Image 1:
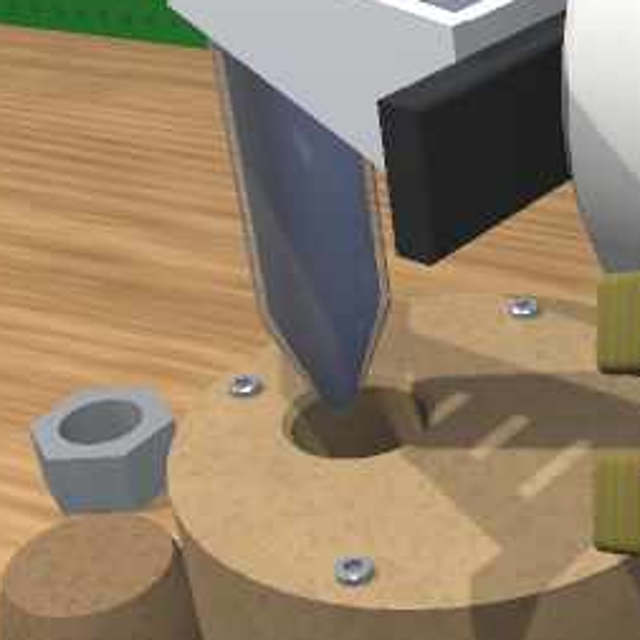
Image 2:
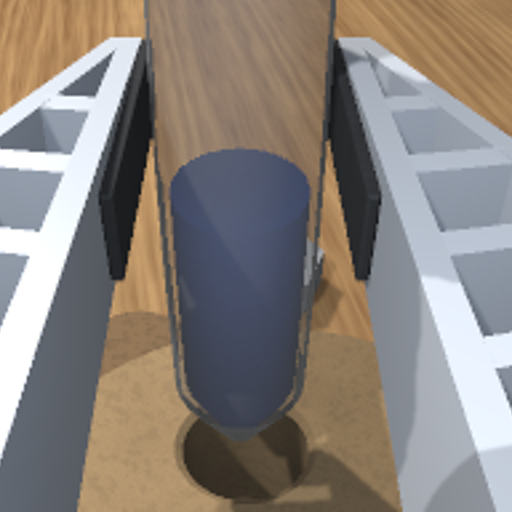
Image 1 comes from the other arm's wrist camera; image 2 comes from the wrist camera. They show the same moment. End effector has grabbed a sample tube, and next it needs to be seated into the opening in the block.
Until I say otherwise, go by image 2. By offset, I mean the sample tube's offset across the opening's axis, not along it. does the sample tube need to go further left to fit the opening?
no
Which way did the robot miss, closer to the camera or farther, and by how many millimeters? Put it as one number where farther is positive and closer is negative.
+3.5 mm
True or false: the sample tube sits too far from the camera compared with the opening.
True
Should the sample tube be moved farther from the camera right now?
No
